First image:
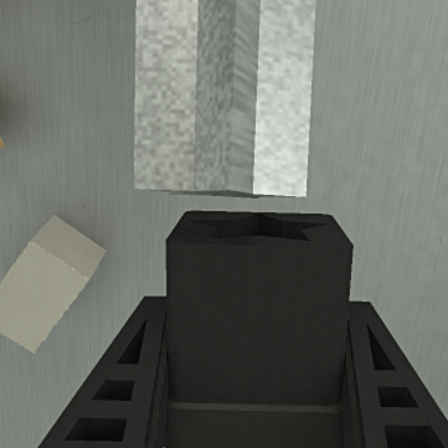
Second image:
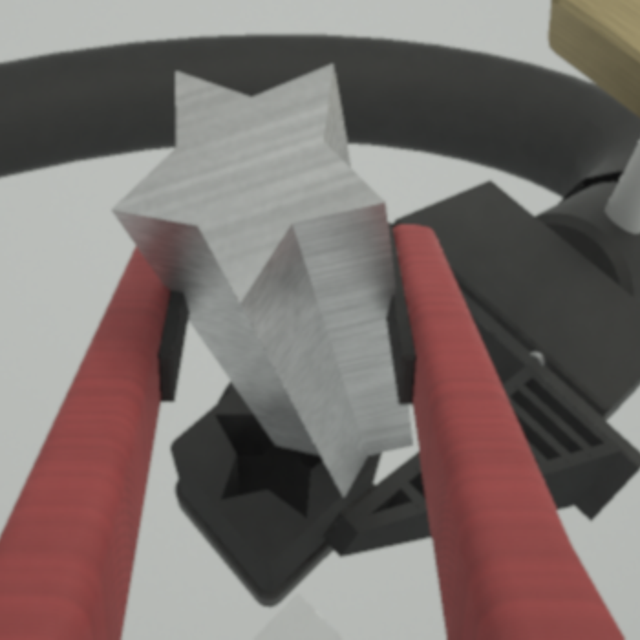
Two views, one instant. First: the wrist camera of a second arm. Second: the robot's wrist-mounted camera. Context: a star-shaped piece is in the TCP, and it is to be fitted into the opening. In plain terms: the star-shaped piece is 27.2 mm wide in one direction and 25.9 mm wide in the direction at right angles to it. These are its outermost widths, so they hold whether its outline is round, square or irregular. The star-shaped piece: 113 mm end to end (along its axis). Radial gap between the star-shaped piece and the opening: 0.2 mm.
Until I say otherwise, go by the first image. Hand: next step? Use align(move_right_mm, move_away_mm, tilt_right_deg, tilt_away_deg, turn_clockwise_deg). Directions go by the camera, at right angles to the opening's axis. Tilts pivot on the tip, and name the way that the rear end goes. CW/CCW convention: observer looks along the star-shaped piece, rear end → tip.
align(7.2, 11.9, -1, -10, -27)
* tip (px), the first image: [218, 194]
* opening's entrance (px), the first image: [259, 226]
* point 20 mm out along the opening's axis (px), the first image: [262, 115]
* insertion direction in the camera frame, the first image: [-0.02, 0.95, 0.31]
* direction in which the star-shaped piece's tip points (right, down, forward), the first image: [-0.04, 0.99, 0.13]
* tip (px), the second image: [344, 422]
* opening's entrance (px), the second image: [276, 449]
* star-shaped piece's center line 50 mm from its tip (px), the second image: [317, 349]
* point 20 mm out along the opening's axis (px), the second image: [276, 415]
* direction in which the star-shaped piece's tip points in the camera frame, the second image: [0.13, 0.47, 0.87]
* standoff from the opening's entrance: 7.6 mm
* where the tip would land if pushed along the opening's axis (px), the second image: [342, 435]
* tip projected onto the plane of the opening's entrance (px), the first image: [218, 239]
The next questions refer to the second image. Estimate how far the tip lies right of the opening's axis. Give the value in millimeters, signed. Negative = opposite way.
13.2
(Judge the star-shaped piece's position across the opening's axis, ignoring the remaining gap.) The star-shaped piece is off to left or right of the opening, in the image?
Right
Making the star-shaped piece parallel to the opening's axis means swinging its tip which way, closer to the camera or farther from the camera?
closer
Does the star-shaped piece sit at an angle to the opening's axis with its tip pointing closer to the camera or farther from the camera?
farther
